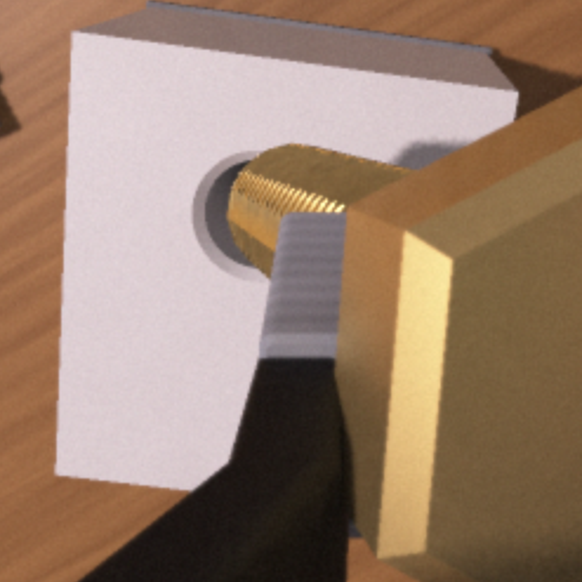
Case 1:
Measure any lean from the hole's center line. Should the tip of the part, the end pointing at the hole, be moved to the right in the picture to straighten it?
Yes

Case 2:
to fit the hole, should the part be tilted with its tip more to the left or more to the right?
right

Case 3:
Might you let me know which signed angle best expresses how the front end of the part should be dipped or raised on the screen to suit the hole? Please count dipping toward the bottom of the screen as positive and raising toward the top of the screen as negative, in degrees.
-7°

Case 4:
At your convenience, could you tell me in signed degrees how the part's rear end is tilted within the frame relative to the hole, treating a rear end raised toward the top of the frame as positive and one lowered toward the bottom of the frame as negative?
+7°

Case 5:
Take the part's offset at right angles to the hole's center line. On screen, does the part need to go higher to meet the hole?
No

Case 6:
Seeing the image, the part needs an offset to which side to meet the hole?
The left
